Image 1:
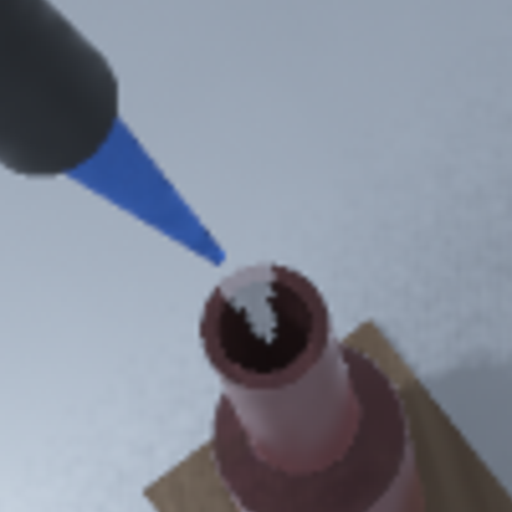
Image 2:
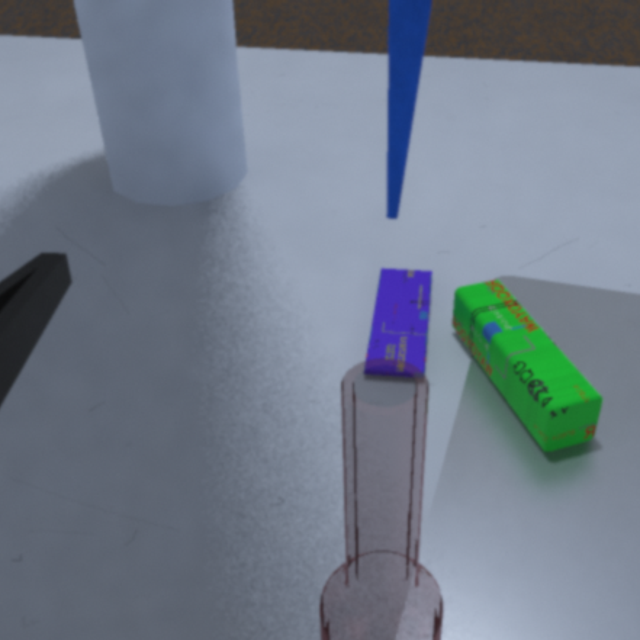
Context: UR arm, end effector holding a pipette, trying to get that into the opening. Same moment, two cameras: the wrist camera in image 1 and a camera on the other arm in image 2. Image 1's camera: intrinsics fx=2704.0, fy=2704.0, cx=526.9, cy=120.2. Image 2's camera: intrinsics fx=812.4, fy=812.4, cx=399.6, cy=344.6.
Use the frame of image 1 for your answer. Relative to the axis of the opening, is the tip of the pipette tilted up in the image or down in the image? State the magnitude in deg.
0 deg
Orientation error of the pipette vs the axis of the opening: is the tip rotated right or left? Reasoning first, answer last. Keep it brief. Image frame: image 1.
Tip at [218, 257]
50 mm back along its center line: [40, 99]
If it were straight, that would be at [146, 92]
The difference has a component of 107.8 px left
At about 12.62 px/mm, that's 107.8 / 12.62 = 8.5 mm
Its back end leans asin(8.5 / 50) = 10° that way, so its tip points right
So: Right
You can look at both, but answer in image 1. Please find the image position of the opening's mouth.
[264, 326]
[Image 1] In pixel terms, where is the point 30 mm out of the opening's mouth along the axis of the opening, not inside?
[234, 252]
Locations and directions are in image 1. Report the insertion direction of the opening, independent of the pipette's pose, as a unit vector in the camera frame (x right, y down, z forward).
[0.00, 0.31, 0.95]
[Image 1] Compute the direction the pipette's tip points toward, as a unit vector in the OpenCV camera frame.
[0.18, 0.30, 0.94]
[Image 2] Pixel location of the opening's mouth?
[385, 385]
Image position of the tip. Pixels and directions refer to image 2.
[392, 217]
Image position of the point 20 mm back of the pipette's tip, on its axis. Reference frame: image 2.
[404, 65]
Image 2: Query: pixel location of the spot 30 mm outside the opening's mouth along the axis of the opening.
[387, 215]
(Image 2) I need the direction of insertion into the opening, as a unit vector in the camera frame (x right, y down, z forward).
[-0.02, 0.79, 0.61]
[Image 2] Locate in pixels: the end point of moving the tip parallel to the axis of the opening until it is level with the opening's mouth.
[388, 378]
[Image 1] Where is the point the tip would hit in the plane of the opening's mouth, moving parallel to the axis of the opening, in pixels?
[248, 327]
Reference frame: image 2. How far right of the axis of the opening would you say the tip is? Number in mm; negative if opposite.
0.6
